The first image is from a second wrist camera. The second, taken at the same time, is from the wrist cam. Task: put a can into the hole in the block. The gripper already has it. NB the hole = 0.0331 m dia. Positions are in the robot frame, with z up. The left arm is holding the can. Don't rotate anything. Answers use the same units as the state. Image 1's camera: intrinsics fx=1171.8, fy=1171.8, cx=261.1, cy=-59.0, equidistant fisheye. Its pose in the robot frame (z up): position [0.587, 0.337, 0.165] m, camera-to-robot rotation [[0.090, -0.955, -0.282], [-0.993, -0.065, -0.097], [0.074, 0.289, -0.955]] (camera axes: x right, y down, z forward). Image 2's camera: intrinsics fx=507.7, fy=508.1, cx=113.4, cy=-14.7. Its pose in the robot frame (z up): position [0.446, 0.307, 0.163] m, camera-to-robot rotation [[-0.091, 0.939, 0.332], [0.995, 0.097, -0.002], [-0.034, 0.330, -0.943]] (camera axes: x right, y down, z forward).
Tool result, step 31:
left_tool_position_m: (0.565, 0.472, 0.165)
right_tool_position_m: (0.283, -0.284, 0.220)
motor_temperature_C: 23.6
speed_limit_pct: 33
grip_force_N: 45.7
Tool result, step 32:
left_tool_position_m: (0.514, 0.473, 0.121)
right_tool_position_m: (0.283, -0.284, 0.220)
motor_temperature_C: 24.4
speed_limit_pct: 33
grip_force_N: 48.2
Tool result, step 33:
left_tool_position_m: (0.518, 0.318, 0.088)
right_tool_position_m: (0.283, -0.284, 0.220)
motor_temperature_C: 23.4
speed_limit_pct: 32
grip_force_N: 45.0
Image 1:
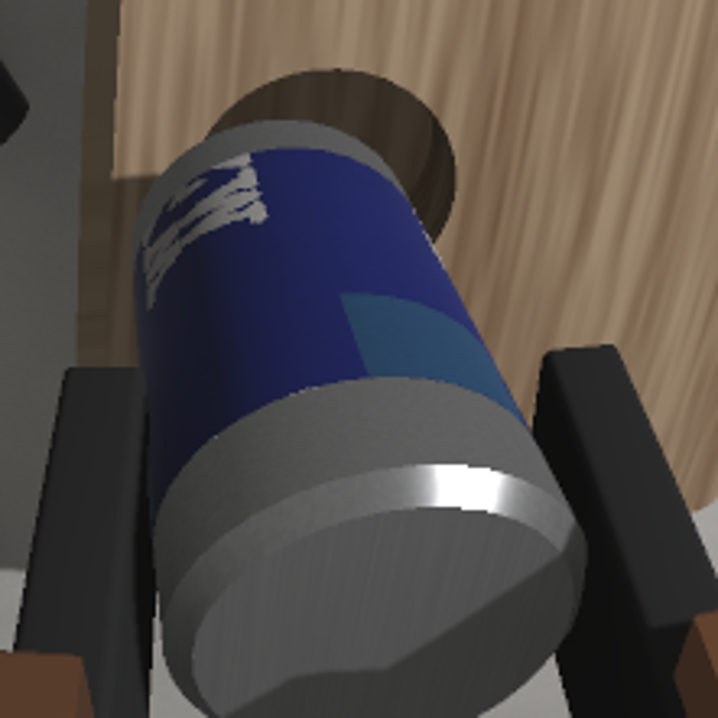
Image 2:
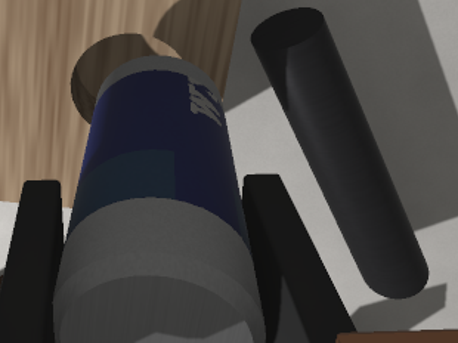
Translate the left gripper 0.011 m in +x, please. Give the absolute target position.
(0.529, 0.318, 0.088)
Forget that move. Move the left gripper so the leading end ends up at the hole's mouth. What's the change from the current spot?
(0.001, -0.007, -0.010)
